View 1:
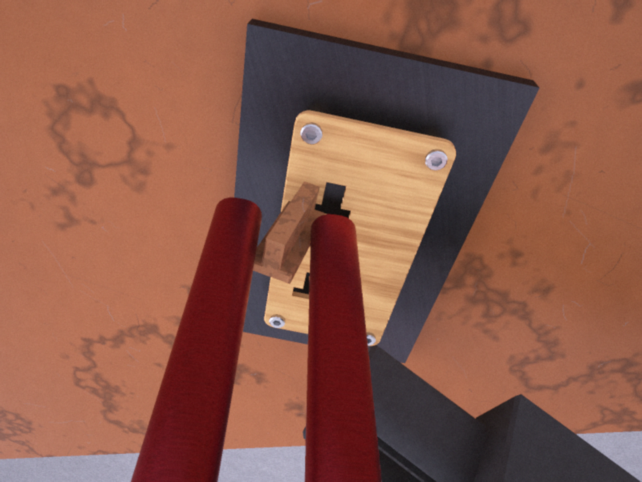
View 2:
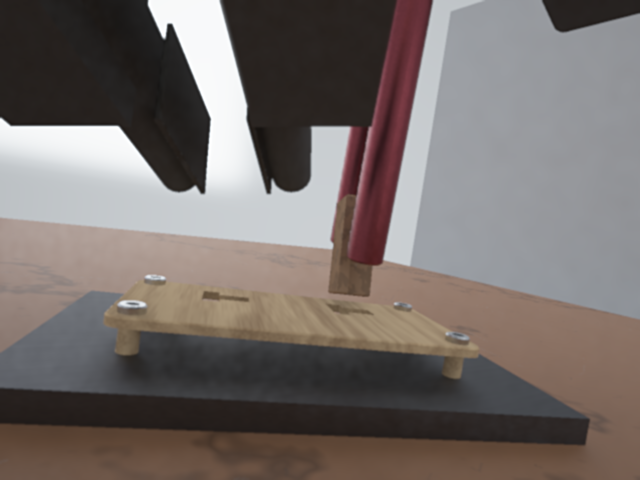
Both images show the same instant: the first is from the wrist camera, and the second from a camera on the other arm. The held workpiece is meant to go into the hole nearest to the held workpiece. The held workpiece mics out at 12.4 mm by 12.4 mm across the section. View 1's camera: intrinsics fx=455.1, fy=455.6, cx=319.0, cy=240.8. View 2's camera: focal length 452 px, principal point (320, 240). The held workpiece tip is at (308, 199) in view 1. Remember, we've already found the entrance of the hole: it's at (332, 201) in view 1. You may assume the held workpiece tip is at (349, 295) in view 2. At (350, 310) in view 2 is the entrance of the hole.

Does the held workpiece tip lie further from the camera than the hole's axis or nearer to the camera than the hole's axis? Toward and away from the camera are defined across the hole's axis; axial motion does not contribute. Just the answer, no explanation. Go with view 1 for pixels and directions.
nearer
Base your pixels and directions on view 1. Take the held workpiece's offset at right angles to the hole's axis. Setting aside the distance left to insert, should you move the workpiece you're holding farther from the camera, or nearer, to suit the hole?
Farther
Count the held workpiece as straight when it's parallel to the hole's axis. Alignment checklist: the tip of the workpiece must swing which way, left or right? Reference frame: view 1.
left
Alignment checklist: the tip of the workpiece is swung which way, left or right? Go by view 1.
right
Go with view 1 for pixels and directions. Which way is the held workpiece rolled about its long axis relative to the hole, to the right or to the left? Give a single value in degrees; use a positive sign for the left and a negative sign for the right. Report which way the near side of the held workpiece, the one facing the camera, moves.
-2
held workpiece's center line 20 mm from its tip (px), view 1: (287, 233)
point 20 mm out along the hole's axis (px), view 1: (327, 239)
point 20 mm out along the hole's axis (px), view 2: (360, 248)
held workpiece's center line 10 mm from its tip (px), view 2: (352, 265)
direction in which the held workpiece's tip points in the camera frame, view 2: [-0.11, 0.98, -0.14]
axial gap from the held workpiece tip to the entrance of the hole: 3.5 mm
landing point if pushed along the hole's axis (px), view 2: (348, 305)
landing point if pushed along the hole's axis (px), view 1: (310, 193)
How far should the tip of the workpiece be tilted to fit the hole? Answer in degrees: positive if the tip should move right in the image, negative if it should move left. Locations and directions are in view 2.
-3°
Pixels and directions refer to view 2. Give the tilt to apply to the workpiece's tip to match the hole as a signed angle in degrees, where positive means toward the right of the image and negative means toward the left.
-3°
